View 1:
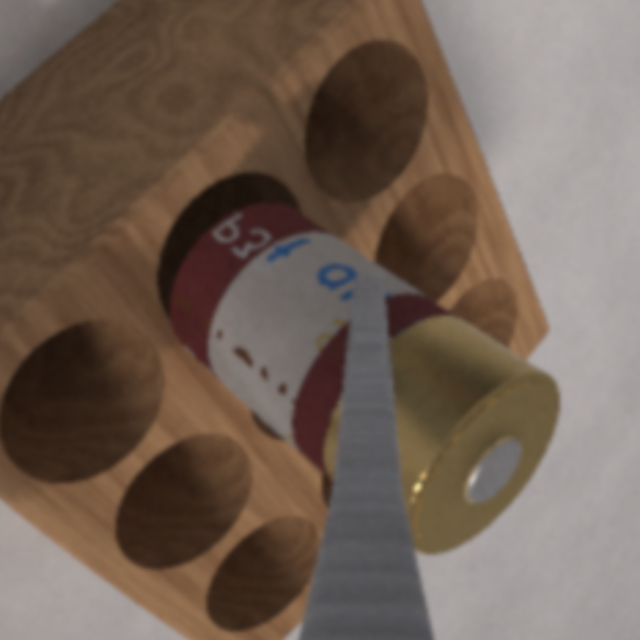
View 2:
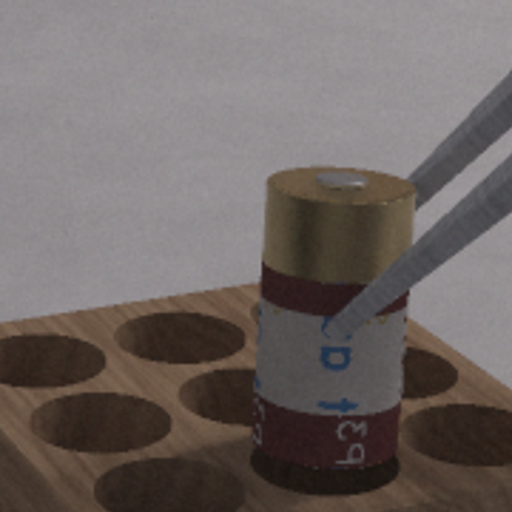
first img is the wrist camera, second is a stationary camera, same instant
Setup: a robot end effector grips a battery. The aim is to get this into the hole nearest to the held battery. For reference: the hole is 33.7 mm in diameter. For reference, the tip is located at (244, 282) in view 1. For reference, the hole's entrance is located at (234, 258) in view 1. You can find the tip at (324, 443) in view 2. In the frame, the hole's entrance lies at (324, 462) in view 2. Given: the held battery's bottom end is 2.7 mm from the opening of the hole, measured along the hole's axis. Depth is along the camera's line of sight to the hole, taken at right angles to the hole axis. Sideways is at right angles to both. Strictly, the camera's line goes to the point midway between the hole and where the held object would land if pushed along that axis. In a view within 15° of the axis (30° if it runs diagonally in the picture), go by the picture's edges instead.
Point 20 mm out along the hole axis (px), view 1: (304, 300)
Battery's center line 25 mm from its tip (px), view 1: (332, 351)
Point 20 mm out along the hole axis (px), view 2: (328, 381)
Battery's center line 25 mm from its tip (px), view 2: (331, 338)
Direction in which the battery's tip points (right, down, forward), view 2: [-0.03, 0.97, 0.24]
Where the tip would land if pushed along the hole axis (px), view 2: (324, 454)
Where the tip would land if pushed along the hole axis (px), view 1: (236, 277)
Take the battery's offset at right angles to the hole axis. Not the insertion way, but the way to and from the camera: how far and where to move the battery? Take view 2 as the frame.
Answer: 4 mm closer to the camera
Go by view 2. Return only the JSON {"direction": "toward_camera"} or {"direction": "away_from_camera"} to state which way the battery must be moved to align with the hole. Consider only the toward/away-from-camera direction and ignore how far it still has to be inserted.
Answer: {"direction": "toward_camera"}
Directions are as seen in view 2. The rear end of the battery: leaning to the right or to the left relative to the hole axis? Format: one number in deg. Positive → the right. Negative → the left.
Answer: +1
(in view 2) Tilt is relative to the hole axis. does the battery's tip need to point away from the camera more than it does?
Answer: yes
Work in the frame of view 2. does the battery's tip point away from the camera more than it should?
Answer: no
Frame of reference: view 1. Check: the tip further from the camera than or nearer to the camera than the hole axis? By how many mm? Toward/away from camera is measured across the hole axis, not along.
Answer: Further, 3 mm
